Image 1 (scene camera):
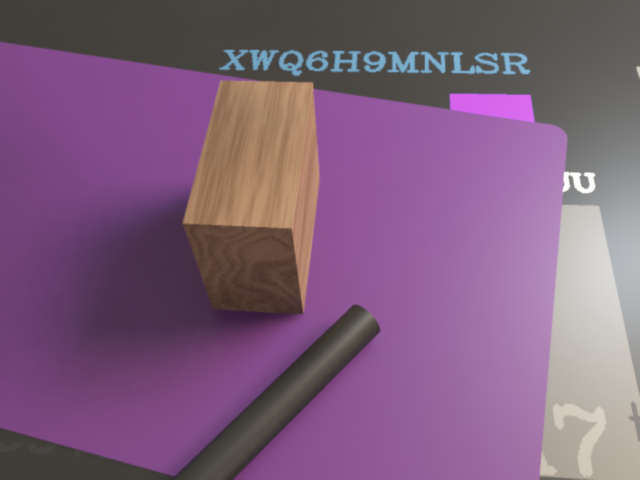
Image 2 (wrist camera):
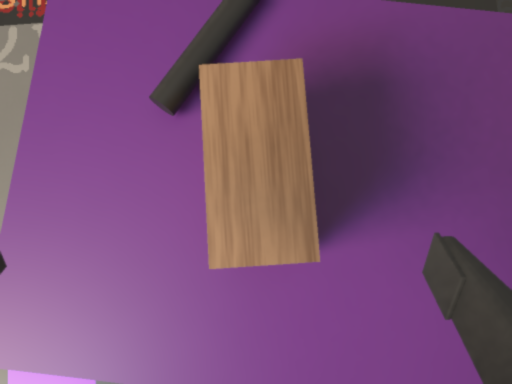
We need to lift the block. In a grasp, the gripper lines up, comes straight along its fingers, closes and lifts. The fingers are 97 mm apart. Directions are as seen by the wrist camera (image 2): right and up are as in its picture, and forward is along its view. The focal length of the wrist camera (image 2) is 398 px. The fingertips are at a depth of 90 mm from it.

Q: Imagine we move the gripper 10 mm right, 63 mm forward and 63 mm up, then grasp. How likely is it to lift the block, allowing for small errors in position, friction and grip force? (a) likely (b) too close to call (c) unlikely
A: b

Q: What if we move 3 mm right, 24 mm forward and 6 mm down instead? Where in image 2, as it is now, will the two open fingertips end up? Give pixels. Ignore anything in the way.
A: (64, 257) and (404, 262)

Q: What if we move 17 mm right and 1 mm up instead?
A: (75, 240) and (504, 246)

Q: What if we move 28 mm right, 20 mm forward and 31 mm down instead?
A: (146, 347) and (497, 353)
